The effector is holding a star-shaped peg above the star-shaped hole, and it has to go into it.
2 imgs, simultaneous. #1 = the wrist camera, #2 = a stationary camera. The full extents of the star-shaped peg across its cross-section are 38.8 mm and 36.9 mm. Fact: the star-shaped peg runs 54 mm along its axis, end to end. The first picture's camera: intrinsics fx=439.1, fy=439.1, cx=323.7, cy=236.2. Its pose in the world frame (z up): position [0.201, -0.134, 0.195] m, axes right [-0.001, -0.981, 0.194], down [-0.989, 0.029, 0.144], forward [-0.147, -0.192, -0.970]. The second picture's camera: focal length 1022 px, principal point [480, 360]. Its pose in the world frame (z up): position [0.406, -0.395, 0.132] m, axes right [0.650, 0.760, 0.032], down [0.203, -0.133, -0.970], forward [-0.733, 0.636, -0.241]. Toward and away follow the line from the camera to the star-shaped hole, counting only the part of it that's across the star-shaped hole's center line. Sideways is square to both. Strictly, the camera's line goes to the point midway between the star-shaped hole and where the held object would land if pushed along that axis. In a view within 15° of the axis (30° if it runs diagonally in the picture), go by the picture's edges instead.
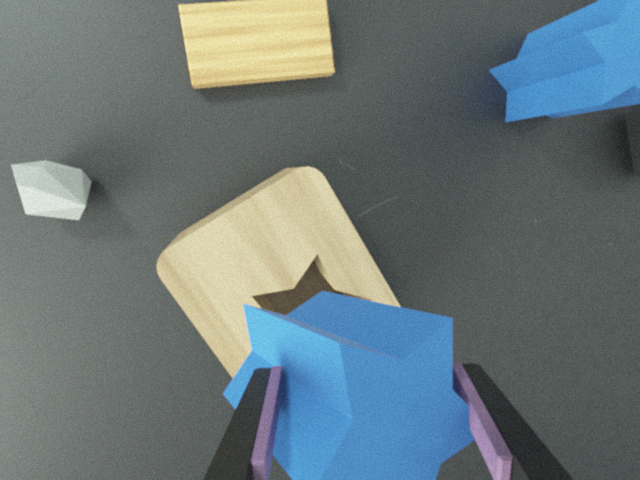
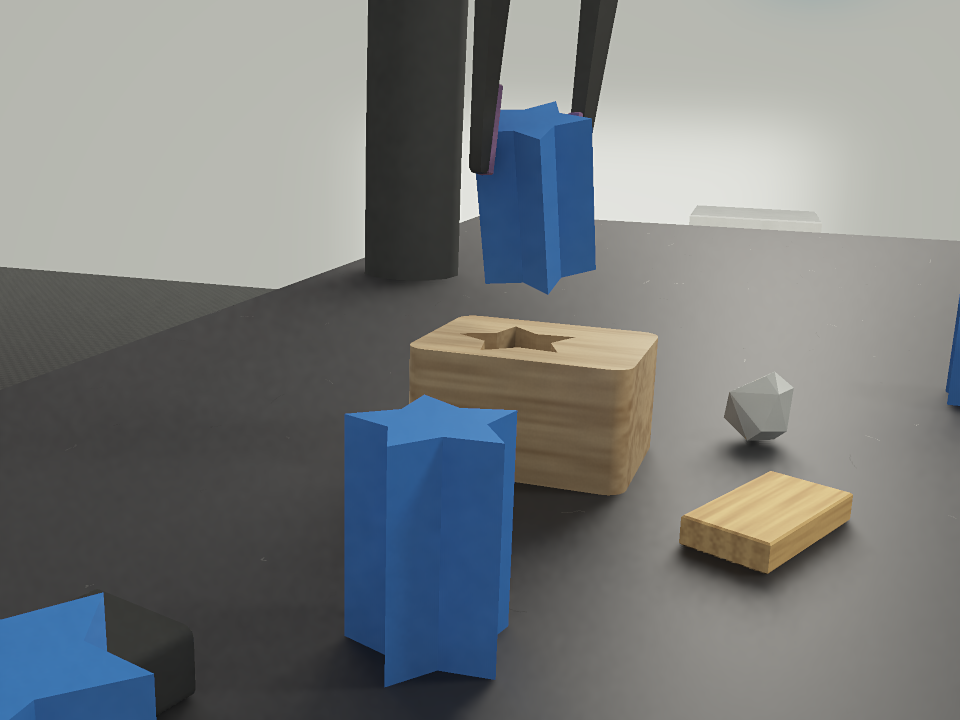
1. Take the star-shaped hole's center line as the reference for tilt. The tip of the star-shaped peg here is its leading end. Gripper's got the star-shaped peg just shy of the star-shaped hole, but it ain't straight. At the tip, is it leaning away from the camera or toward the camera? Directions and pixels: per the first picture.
Away
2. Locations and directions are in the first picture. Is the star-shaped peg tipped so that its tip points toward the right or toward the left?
Its tip points toward the left.
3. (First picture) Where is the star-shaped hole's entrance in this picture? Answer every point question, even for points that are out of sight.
[312, 317]
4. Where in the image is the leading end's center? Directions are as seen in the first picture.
[289, 354]
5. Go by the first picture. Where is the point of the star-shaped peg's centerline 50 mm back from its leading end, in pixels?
[394, 416]
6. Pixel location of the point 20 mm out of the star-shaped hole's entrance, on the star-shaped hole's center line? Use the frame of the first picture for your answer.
[323, 339]
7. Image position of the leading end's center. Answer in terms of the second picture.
[537, 269]
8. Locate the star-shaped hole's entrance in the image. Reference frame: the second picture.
[517, 339]
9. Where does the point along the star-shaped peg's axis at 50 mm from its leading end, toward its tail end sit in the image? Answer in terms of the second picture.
[529, 130]
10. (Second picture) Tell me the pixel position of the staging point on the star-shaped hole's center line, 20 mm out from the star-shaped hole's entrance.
[519, 282]
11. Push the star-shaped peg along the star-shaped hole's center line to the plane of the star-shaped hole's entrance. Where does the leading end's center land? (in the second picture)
[534, 334]
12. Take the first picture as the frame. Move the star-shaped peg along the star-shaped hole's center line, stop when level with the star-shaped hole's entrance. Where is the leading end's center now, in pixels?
[280, 326]
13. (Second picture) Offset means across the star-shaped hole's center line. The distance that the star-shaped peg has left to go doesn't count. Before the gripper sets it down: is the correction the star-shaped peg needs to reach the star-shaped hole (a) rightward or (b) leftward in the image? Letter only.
b
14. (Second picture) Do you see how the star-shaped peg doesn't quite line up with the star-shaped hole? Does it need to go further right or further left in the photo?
It needs to go further left.
